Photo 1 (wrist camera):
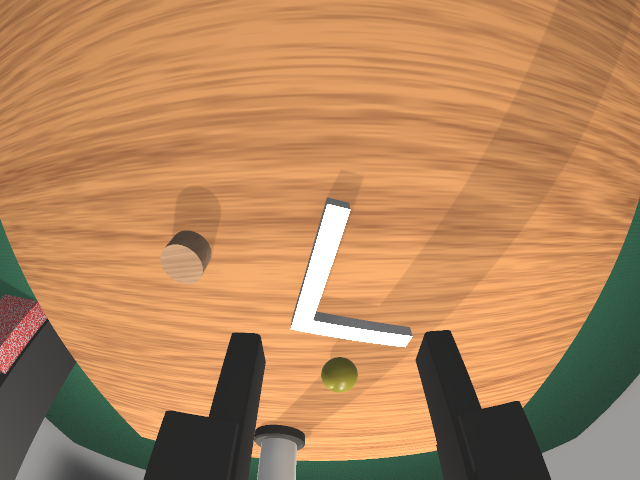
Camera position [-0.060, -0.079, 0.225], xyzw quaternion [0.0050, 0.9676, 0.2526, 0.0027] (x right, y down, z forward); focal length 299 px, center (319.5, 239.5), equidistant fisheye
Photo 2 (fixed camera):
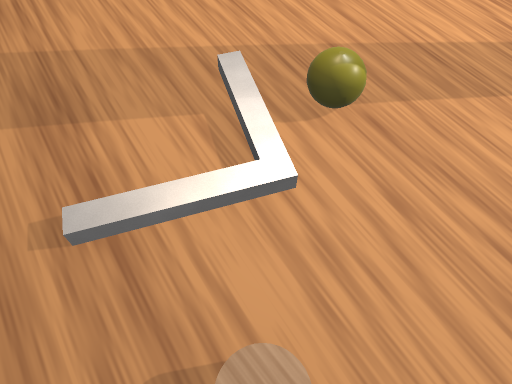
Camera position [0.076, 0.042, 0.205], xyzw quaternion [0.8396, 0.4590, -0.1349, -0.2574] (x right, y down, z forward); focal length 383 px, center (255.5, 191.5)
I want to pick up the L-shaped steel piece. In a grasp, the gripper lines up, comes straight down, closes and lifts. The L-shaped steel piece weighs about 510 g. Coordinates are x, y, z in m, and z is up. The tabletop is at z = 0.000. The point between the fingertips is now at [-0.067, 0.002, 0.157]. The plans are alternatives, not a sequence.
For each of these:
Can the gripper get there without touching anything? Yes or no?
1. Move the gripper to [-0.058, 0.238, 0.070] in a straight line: Yes
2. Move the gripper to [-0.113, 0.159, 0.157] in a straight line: Yes
